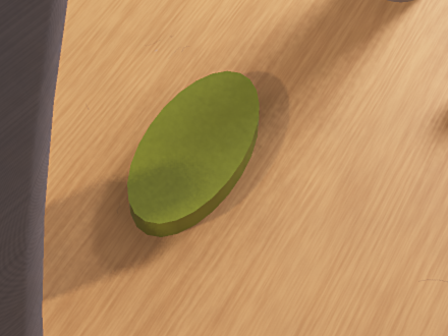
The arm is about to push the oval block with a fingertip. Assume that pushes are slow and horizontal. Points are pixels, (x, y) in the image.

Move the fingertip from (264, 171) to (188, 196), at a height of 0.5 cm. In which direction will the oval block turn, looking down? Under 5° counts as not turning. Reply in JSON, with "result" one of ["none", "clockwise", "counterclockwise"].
{"result": "clockwise"}
